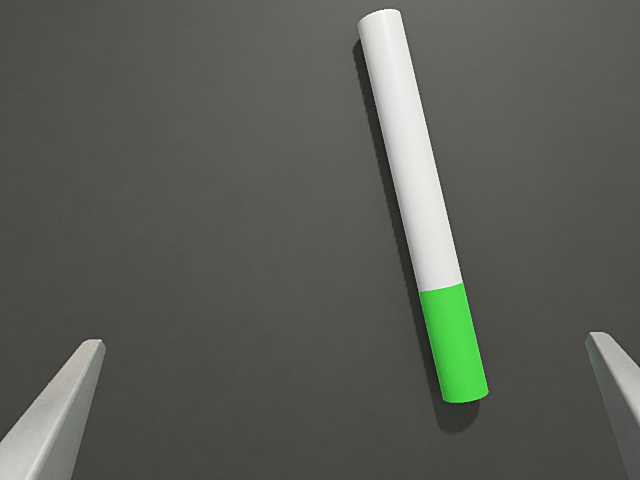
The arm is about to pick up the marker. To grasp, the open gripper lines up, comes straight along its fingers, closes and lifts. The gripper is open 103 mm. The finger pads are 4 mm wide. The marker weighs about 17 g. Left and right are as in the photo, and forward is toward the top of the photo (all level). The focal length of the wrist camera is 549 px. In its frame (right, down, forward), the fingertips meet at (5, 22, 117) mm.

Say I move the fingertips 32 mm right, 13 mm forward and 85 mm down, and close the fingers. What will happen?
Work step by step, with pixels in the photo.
Open fingertips: (288, 270) and (571, 265)
Their height above the table: 6 mm
Way in: clear.
The fingers overlap it by 17 mm from their tips.
Width at the pads: 17 mm
Once gripped, the pads press on it about 10° from head-on.
Weight: about 17 g
Center of mass: (421, 206)
The pads can hold that.
Answer: It's held firmly, and lifts cleanly.

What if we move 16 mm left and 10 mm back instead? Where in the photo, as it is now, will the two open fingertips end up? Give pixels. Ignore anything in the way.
(33, 391) and (512, 385)

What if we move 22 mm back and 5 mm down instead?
(112, 440) and (577, 436)

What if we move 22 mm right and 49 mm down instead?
(243, 317) and (588, 312)
